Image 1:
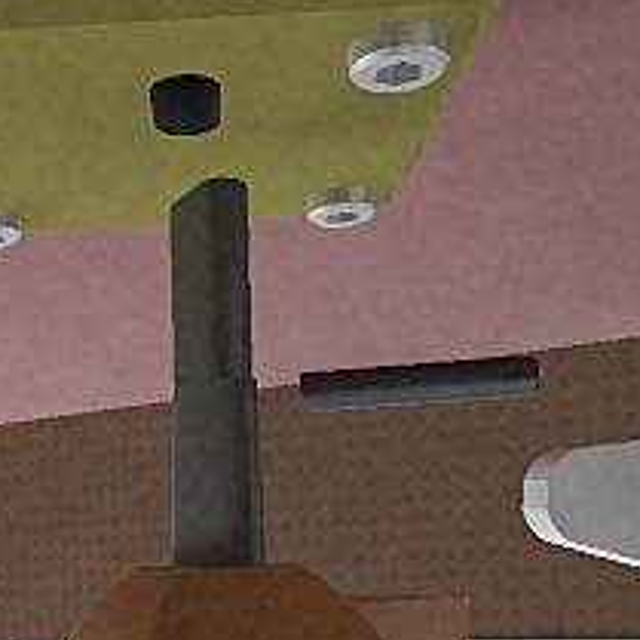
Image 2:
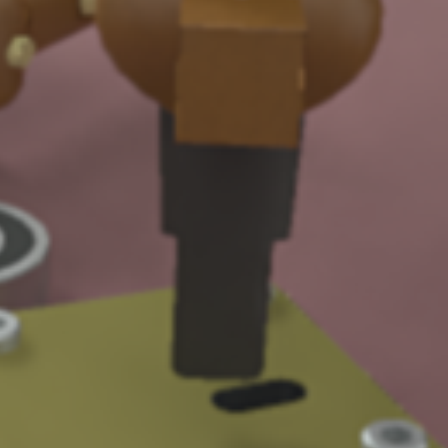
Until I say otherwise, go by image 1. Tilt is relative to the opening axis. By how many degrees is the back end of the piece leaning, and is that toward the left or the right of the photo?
2.2°, toward the left.

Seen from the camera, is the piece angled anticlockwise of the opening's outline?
No

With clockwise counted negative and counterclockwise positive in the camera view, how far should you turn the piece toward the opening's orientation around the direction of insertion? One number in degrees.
+25.5°

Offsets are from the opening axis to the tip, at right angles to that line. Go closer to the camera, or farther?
Closer.

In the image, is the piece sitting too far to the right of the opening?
Yes
